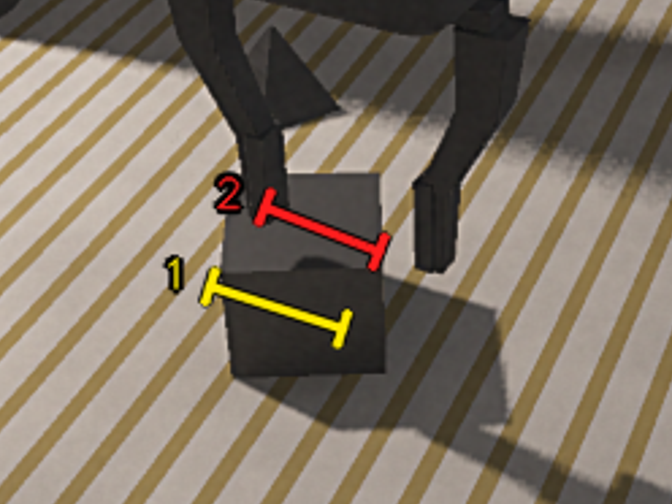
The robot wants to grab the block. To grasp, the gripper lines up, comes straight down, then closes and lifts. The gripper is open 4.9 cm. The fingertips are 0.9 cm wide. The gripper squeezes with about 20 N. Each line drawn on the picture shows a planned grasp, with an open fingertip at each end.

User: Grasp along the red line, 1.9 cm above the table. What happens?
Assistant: A finger hits the block on the way in.
